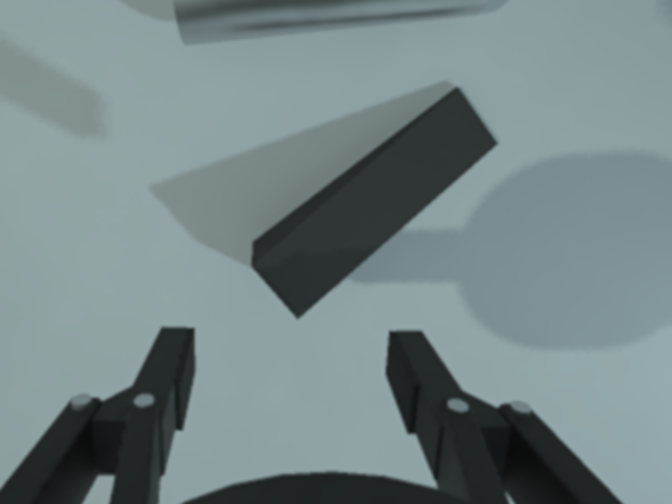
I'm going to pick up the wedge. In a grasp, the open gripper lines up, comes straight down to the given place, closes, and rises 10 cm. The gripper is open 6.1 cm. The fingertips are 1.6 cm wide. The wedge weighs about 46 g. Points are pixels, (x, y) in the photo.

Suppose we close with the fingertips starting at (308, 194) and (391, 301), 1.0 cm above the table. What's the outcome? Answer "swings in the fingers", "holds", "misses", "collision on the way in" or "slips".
holds
